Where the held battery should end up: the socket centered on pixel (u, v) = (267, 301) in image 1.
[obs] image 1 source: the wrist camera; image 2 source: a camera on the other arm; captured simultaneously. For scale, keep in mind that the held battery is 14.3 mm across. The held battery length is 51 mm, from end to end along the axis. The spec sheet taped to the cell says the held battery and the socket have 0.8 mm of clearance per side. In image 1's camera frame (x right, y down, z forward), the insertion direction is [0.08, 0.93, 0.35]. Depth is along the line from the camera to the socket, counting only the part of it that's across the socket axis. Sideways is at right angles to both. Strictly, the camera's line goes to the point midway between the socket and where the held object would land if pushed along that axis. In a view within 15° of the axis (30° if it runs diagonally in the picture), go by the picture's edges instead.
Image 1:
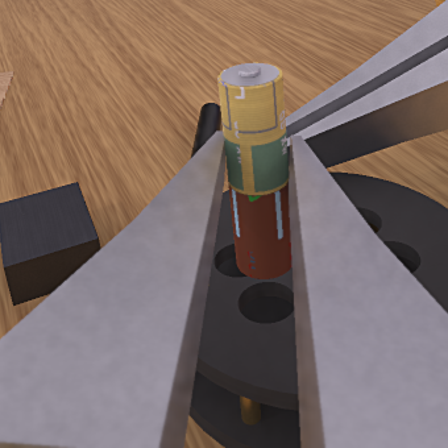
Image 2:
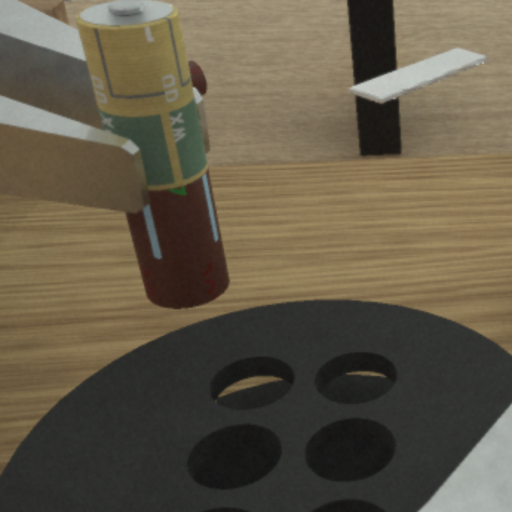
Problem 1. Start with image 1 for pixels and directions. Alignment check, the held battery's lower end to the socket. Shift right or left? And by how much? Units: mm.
left, 0.5 mm
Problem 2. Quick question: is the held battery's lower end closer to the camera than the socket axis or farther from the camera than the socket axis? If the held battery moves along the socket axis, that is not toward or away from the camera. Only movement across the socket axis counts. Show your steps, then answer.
Image 1: bottom at [265, 260], socket at [267, 301]
Image 2: bottom at [188, 287], socket at [252, 382]
Let g be the gap along the axis, d the offset away from image 1's camera, and s the offset to the right in image 1
s ≈ 0.5 mm
In image 1 it looks 9.4 mm out along the axis: 0.75 g + 0.66 d = 9.4
In image 2 it looks 19.1 mm out along the axis: 0.78 g - 0.36 d - 0.51 s = 19.1
Solving: g = 20.6 mm, d = -9.2 mm
Final answer: closer
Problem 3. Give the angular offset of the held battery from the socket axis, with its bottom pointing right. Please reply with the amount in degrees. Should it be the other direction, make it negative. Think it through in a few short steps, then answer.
Bottom at [265, 260]
50 mm back along its center line: [249, 73]
If it were straight, that would be at [249, 73]
The difference has a component of 0.0 px left
At about 4.56 px/mm, that's 0.0 / 4.56 = 0.0 mm
Its tail end leans asin(0.0 / 50) = 0° that way
Final answer: 0
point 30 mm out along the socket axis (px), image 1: [259, 207]
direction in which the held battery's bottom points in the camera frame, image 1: [0.08, 0.93, 0.35]
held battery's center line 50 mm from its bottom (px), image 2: [127, 11]
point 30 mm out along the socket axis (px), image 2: [227, 249]
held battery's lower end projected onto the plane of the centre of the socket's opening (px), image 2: [208, 375]
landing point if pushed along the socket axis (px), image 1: [271, 326]
